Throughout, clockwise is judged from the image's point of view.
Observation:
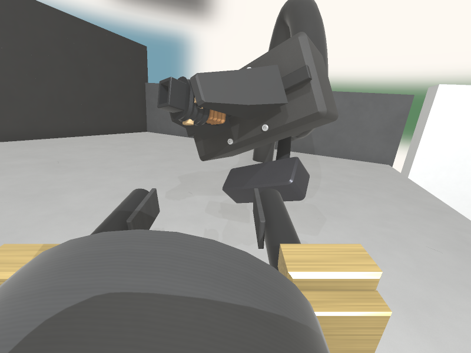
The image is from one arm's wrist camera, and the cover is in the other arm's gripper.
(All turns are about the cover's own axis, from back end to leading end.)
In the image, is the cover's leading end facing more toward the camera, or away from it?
toward
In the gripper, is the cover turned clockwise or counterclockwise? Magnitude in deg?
18.1° clockwise
